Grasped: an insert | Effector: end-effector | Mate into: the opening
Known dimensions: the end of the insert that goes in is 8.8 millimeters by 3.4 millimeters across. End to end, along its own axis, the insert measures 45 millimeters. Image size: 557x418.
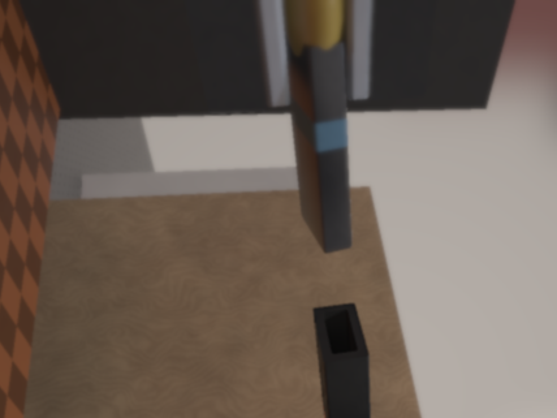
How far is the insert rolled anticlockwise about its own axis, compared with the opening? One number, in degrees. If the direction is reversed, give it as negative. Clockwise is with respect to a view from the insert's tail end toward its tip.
11

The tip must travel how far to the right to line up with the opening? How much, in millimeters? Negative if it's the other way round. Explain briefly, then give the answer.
Tip at [326, 232], opening at [339, 331]
Gap along the axis ≈ 18.6 mm
Pushed straight in, it lands at [335, 350]
Its miss has a component of 6.0 px to the left
Scale that way ≈ 7.26 px/mm
Offset = 6.0 / 7.26 = 0.8 mm
So: 0.8

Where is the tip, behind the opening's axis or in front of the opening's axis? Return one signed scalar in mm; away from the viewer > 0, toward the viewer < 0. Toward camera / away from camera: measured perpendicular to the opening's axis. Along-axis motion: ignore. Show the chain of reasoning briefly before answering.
Tip at [326, 232], opening at [339, 331]
Gap along the axis ≈ 18.6 mm
Pushed straight in, it lands at [335, 350]
Its miss has a component of 19.1 px toward the viewer
Scale that way ≈ 4.87 px/mm
Offset = 19.1 / 4.87 = 3.9 mm
So: -3.9

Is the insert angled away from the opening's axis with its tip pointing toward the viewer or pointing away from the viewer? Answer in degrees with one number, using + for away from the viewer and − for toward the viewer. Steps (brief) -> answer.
Tip at [326, 232]
20 mm back along its center line: [311, 43]
If it were straight, that would be at [311, 44]
The difference has a component of 1.1 px away from the viewer
At about 3.84 px/mm, that's 1.1 / 3.84 = 0.3 mm
Its tail end leans asin(0.3 / 20) = 1° that way, so its tip points toward the viewer
So: -1

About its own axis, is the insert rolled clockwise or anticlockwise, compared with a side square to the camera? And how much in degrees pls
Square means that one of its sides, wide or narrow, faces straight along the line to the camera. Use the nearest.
Anticlockwise, 17°
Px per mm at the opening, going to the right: 7.1
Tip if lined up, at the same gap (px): [331, 213]
